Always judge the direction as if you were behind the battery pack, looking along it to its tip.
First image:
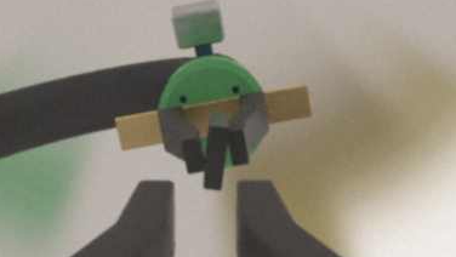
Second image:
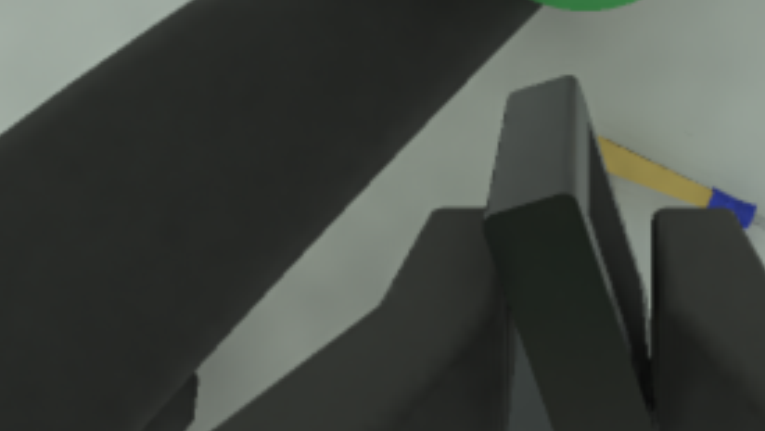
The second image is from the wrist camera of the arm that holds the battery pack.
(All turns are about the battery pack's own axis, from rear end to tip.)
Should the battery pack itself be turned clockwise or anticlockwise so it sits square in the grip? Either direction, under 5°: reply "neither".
clockwise
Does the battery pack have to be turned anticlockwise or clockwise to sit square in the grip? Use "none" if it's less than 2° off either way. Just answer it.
clockwise
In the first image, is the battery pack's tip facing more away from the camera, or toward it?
toward
